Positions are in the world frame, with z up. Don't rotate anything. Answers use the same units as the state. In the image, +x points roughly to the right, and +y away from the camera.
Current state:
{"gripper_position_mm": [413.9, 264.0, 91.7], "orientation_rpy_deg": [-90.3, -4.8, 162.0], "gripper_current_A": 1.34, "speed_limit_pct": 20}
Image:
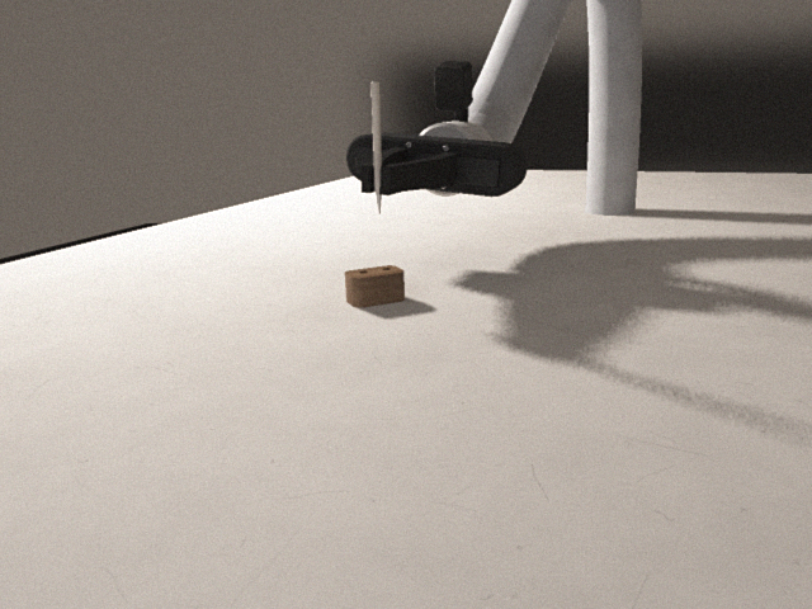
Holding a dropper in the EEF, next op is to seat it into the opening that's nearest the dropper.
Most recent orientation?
[-90.3, -4.8, 162.0]
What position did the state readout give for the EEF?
[413.9, 264.0, 91.7]
